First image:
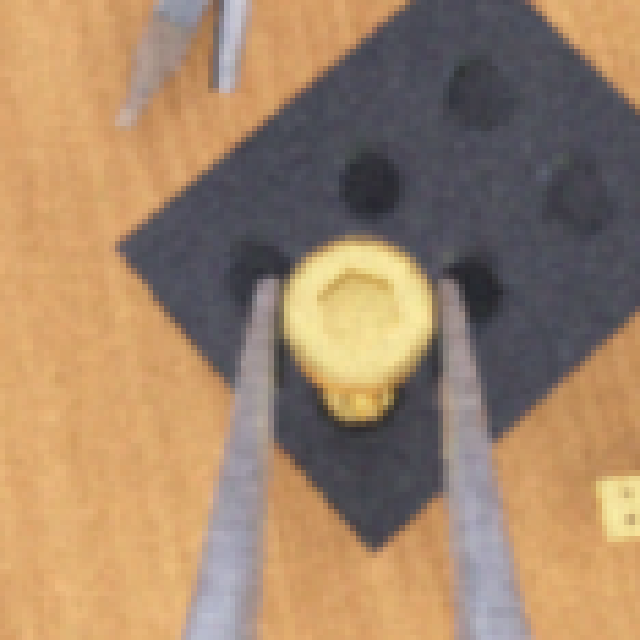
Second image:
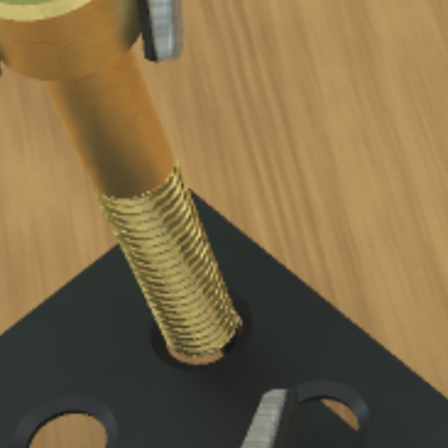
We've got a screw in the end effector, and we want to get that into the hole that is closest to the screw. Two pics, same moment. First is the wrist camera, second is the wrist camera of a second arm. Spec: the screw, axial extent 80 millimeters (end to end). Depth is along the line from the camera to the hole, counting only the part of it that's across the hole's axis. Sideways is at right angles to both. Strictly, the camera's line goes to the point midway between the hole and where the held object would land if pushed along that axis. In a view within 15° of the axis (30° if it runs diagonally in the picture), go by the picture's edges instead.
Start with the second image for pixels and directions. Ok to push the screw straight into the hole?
Yes. It's lined up and straight, so push it straight in.
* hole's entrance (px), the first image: (358, 388)
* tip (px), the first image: (357, 388)
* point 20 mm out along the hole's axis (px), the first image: (358, 373)
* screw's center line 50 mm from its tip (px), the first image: (358, 346)
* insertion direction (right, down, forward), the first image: [0.01, 0.28, 0.96]
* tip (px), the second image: (201, 326)
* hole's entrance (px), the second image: (201, 327)
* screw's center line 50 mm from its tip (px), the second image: (113, 123)
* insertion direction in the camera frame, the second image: [0.03, 0.57, 0.82]
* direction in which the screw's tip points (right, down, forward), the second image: [0.03, 0.57, 0.82]
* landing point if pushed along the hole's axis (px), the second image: (201, 326)
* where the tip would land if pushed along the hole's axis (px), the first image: (357, 388)
